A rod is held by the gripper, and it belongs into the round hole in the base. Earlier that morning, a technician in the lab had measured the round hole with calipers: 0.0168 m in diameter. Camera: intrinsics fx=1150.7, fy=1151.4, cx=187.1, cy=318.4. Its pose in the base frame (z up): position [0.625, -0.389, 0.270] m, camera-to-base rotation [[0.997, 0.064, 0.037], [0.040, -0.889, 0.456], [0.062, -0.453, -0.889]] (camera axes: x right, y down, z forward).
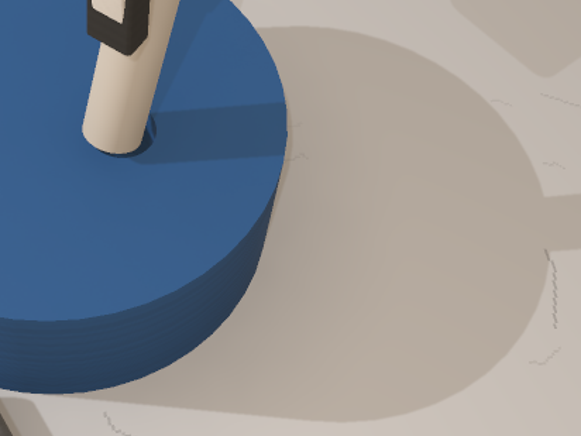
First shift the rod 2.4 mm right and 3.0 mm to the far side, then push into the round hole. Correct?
No. Swing the rod's top 10.6° left and 14.8° to the near side, pivoting on its leading end. Then make that move, and slide it straight in.

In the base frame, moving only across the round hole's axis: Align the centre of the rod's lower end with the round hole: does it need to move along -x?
No

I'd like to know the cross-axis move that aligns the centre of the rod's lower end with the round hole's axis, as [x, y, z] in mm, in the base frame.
[2.2, 3.1, 0.0]

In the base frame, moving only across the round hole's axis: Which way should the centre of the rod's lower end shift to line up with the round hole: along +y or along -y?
+y

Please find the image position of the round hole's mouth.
(122, 129)

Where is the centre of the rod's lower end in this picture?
(112, 133)

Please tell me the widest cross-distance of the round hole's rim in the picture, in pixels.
69

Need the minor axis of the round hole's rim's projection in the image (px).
56

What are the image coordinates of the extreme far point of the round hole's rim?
(122, 101)

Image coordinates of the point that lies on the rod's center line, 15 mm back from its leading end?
(124, 83)

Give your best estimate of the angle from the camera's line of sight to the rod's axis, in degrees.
51.6

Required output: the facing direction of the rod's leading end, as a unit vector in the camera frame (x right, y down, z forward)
[-0.24, 0.65, 0.72]

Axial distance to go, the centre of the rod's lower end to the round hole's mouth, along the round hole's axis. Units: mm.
2.4 mm

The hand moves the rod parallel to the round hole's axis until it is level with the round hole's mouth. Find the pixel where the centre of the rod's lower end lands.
(112, 139)

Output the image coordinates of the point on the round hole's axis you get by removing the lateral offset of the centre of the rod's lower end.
(122, 123)
